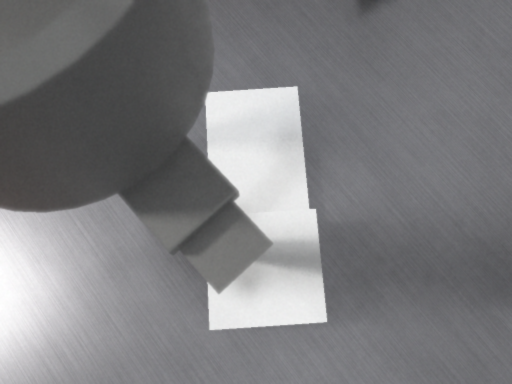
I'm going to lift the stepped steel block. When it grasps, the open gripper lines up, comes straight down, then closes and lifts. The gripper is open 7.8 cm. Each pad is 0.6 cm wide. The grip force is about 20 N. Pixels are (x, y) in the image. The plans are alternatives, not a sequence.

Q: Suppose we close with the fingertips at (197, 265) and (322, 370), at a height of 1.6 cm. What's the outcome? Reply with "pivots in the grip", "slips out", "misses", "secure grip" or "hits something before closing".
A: slips out

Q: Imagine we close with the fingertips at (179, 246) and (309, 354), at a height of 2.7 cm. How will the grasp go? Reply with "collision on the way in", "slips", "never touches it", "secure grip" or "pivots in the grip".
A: slips
